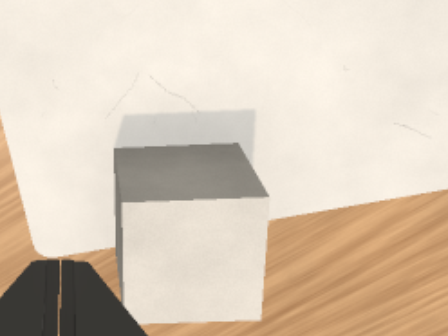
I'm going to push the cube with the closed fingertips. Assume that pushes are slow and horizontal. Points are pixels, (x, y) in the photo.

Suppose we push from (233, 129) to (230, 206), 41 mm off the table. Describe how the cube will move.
It slides, and turns clockwise by about 10° (seen from above).
